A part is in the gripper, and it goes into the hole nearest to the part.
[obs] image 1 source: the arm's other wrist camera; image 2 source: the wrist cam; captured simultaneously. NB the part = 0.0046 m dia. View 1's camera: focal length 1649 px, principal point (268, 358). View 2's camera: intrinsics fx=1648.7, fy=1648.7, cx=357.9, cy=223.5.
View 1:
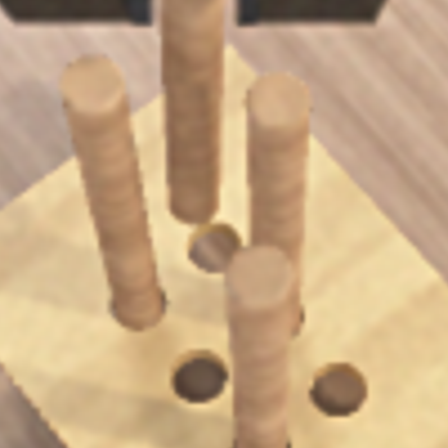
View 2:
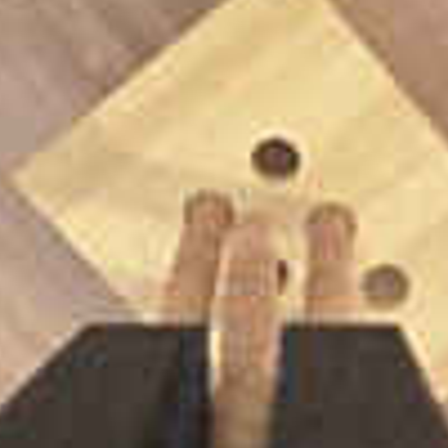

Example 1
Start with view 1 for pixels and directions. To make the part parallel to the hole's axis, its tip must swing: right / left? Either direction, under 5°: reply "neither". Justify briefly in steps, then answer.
Tip at (193, 203)
30 mm back along its center line: (192, 20)
If it were straight, that would be at (175, 26)
The difference has a component of 17.1 px right
At about 14.28 px/mm, that's 17.1 / 14.28 = 1.2 mm
Its tail end leans asin(1.2 / 30) = 2° that way, so its tip points left
Answer: neither

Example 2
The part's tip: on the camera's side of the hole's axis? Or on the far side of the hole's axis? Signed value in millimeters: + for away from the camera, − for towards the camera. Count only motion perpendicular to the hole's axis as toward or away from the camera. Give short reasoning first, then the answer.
View 1: tip at (193, 203), hole at (214, 247)
View 2: tip at (255, 230), hole at (275, 162)
Let g be the gap along the axis, d the offset away from view 1's camera, and s the offset to the right in view 1
s ≈ -1.5 mm
In view 1 it looks 4.0 mm out along the axis: 0.39 g + 0.92 d + 0.01 s = 4.0
In view 2 it looks 6.9 mm out along the axis: 0.32 g - 0.92 d - 0.24 s = 6.9
Solving: g = 14.9 mm, d = -1.9 mm
Answer: -1.9

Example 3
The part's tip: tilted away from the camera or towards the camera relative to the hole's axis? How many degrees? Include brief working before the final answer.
Tip at (193, 203)
30 mm back along its center line: (192, 20)
If it were straight, that would be at (175, 26)
The difference has a component of 5.4 px away from the camera
At about 12.57 px/mm, that's 5.4 / 12.57 = 0.4 mm
Its tail end leans asin(0.4 / 30) = 1° that way, so its tip points towards the camera
Answer: Towards, 1°
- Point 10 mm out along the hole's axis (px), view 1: (211, 204)
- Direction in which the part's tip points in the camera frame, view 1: [-0.04, 0.34, 0.94]
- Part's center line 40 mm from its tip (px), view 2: (244, 414)
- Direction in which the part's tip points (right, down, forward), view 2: [-0.04, -0.34, 0.94]
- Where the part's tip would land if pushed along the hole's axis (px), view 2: (263, 180)
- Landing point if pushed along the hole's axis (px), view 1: (200, 266)
